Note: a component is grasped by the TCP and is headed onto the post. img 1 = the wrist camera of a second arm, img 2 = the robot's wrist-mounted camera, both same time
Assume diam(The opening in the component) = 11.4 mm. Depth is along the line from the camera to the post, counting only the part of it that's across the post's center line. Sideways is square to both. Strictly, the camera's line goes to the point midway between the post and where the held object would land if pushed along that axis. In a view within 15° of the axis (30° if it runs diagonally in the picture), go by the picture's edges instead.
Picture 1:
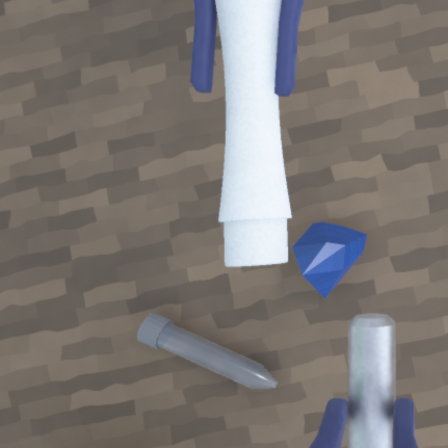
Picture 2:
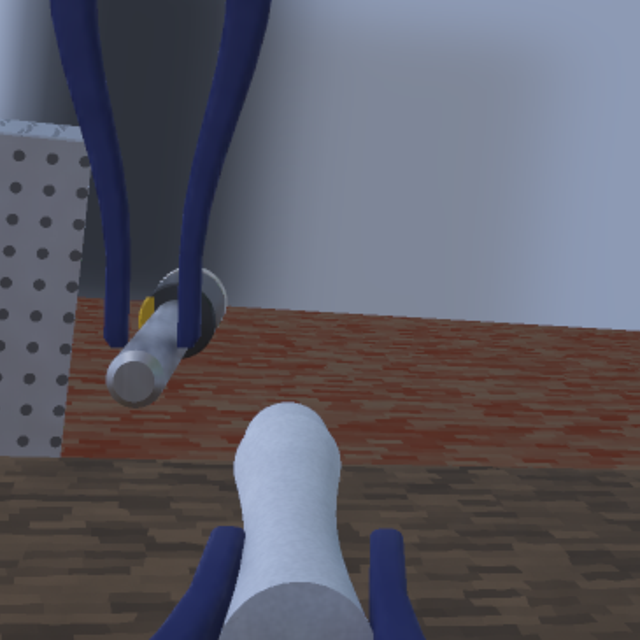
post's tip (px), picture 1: x=371, y=316
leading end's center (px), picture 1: x=256, y=264
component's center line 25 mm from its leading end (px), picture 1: x=254, y=161
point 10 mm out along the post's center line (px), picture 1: x=372, y=271
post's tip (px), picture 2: x=133, y=381
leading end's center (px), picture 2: x=286, y=444
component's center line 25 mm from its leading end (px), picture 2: x=289, y=501
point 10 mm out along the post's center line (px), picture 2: x=122, y=396
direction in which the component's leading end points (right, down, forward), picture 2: [-0.09, -0.04, 1.00]
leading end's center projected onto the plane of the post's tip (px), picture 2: x=289, y=424
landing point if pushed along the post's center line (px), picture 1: x=255, y=310

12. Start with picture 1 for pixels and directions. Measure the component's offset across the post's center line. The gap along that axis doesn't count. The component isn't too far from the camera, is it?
Yes, it is.

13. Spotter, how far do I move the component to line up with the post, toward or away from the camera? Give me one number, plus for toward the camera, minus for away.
+12 mm

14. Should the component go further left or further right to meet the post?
right

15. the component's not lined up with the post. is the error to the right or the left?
to the left

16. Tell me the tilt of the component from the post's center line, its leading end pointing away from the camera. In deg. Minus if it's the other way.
-1

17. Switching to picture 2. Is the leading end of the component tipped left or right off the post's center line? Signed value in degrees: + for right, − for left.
-3

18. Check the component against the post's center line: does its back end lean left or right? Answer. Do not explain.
right
